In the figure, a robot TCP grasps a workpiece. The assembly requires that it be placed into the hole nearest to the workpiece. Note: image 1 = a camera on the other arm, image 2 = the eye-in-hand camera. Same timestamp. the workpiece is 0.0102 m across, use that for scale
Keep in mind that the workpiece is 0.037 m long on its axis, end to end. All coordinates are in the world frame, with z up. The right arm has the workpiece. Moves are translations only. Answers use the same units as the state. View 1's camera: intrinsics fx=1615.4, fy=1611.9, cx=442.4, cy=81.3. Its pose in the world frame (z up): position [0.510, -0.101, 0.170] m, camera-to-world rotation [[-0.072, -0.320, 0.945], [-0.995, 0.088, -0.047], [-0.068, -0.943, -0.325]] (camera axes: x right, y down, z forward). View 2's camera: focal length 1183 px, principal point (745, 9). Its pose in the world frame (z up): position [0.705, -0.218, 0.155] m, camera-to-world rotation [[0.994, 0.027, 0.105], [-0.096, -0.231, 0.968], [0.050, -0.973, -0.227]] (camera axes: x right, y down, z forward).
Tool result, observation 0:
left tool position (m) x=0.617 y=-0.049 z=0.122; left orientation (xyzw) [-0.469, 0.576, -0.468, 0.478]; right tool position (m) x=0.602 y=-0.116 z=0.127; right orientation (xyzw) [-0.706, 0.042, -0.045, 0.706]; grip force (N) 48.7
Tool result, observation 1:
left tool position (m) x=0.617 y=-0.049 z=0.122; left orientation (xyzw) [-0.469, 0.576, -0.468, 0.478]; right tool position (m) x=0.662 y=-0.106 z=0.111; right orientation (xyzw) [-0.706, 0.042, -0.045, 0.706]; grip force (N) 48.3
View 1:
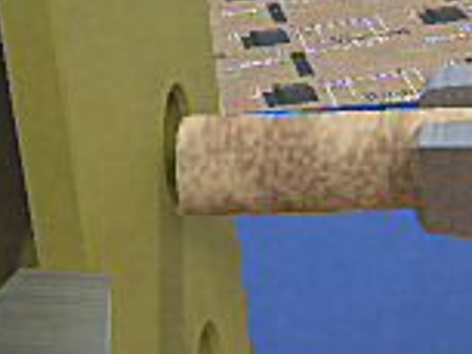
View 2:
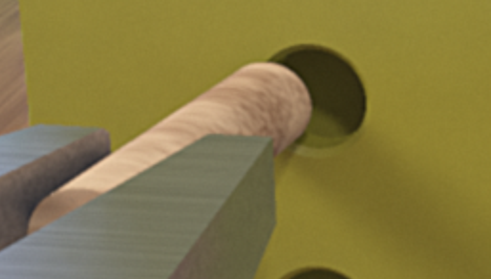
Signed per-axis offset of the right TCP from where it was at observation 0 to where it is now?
x=0.060 y=0.010 z=-0.016
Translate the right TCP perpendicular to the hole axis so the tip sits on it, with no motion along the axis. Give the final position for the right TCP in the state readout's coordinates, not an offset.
x=0.667 y=-0.107 z=0.111
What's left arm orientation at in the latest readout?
[-0.469, 0.576, -0.468, 0.478]
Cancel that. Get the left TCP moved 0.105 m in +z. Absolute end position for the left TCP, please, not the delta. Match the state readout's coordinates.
x=0.617 y=-0.049 z=0.227
